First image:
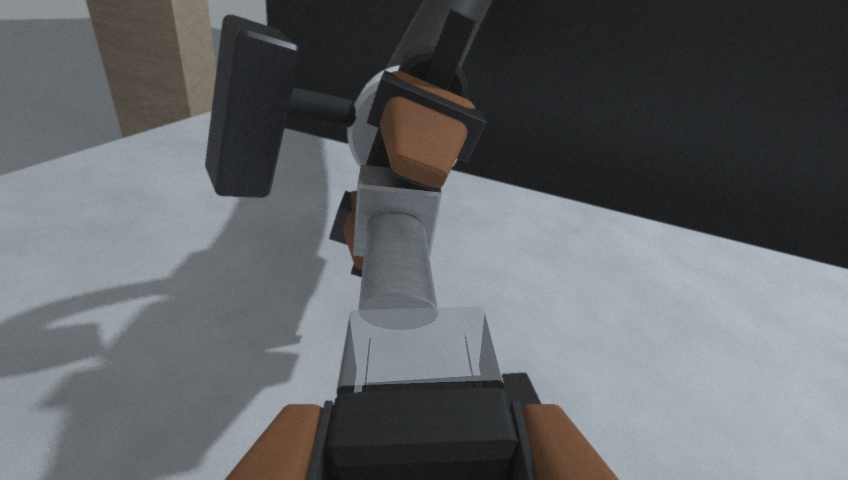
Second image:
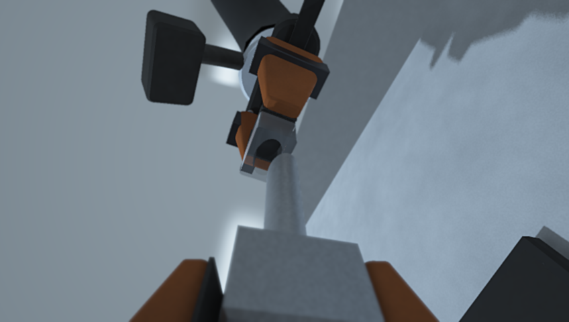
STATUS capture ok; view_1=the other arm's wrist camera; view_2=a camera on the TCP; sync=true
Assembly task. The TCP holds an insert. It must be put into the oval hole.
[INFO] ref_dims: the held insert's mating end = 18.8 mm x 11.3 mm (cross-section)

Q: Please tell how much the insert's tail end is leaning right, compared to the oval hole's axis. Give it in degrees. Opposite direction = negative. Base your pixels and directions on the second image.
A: 1

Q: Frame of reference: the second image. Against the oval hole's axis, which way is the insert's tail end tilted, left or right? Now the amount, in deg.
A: Right, 1°

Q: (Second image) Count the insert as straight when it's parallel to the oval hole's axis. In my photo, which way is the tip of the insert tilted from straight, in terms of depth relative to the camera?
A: Away from the camera

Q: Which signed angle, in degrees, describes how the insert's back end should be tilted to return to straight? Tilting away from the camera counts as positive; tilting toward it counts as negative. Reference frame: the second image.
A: +2°

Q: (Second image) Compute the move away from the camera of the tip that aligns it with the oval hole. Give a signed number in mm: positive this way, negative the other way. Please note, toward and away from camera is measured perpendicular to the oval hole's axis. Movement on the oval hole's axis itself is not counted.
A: 2.2

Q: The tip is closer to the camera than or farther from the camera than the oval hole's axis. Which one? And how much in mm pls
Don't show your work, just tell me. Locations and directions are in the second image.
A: Closer, 2.2 mm

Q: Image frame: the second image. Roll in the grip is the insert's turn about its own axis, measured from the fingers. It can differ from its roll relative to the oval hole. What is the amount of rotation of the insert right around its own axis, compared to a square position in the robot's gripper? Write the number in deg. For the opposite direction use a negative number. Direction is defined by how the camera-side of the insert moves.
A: 14

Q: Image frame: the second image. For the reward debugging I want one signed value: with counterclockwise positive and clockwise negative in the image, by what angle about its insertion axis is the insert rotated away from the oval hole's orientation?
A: 8°

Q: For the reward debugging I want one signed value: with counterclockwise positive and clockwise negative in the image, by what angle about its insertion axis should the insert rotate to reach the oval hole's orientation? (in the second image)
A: -8°
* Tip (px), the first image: (399, 313)
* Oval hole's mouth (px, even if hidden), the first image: (417, 342)
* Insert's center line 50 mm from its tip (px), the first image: (395, 215)
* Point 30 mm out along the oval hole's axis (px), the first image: (414, 255)
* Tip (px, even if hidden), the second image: (282, 173)
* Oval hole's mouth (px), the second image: (267, 157)
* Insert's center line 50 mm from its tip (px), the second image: (285, 303)
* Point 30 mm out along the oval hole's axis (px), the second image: (262, 205)
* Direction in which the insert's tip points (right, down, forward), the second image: [-0.02, -0.51, 0.86]
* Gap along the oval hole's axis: 14.1 mm
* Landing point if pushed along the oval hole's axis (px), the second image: (282, 154)
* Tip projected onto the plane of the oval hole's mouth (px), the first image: (398, 361)

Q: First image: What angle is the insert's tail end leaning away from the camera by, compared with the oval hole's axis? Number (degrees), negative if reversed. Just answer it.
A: 1

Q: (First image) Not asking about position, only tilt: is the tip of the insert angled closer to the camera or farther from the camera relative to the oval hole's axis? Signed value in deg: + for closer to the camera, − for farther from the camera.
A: 1
